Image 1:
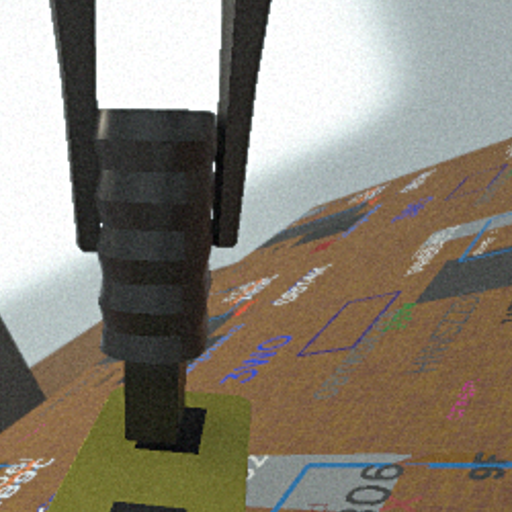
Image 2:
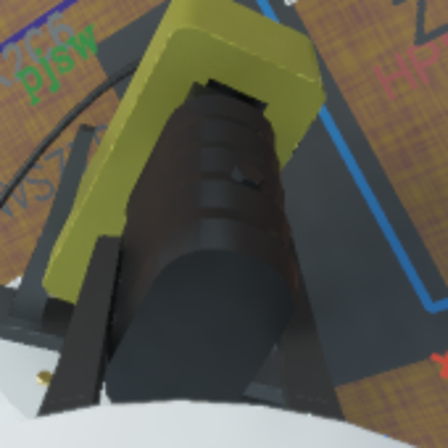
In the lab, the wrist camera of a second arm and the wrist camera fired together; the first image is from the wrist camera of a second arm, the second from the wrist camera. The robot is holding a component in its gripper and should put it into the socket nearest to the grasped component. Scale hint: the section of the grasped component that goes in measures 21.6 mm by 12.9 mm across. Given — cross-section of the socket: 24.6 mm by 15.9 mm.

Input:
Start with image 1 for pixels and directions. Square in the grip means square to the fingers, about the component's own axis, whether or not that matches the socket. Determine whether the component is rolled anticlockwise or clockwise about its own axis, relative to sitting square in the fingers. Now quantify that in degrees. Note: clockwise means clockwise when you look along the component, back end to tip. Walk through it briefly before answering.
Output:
Across its tip, its midline runs from [133, 422] to [179, 426]
Square in the fingers, that would run from [134, 427] to [178, 421]
So it's rolled about 24° clockwise
=> clockwise, 24°

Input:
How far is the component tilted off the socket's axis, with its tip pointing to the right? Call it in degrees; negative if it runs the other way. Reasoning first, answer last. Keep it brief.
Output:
Tip at [156, 424]
50 mm back along its center line: [159, 227]
If it were straight, that would be at [157, 229]
The difference has a component of 1.5 px to the right
At about 4.43 px/mm, that's 1.5 / 4.43 = 0.3 mm
Its back end leans asin(0.3 / 50) = 0° that way
=> 0

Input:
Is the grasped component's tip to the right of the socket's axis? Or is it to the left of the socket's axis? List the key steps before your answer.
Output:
Tip at [156, 424], socket at [173, 427]
Gap along the axis ≈ 0.6 mm
Pushed straight in, it lands at [156, 426]
Its miss has a component of 16.4 px to the left
Scale that way ≈ 3.8 px/mm
Offset = 16.4 / 3.8 = 4.3 mm
=> left

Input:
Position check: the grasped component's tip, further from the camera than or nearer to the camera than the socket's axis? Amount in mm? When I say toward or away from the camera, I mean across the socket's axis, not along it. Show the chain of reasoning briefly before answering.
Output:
Image 1: tip at [156, 424], socket at [173, 427]
Image 2: tip at [200, 125], socket at [216, 130]
Let g be the gap along the axis, d the offset away from image 1's camera, and s the offset to the right in image 1
s ≈ -4.3 mm
In image 1 it looks 0.7 mm out along the axis: 0.87 g + 0.49 d + 0.01 s = 0.7
In image 2 it looks -1.1 mm out along the axis: 0.51 g - 0.82 d + 0.25 s = -1.1
Solving: g = 0.6 mm, d = 0.4 mm
=> further, 0.4 mm

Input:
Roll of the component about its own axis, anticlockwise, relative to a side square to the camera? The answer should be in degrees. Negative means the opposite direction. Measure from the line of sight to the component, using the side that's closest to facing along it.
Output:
-8

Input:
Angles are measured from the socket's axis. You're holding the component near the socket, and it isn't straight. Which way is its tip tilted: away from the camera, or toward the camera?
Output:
toward
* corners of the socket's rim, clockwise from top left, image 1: [151, 403], [207, 408], [198, 454], [134, 448]
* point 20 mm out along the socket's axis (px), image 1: [174, 356]
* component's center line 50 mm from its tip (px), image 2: [197, 253]
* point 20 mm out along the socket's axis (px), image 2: [215, 176]
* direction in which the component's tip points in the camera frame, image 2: [0.00, -0.42, 0.91]
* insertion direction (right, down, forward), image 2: [0.02, -0.45, 0.89]
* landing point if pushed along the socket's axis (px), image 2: [200, 124]
